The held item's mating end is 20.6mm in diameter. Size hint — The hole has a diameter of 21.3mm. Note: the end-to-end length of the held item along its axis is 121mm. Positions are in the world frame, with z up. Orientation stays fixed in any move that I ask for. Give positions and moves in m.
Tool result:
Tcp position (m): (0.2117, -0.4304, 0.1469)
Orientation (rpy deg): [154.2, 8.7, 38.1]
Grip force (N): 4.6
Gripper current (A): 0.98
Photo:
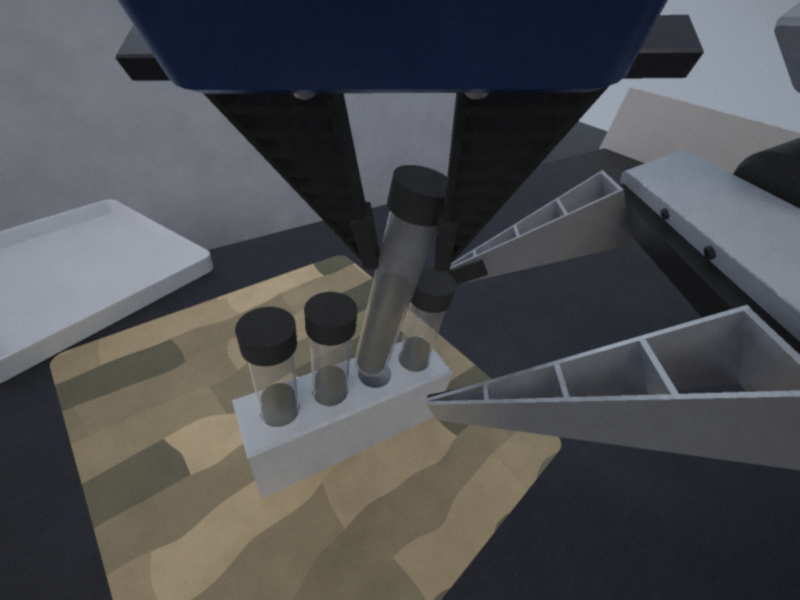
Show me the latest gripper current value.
0.98 A
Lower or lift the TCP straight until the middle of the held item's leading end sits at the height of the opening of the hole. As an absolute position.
(0.2117, -0.4304, 0.1378)
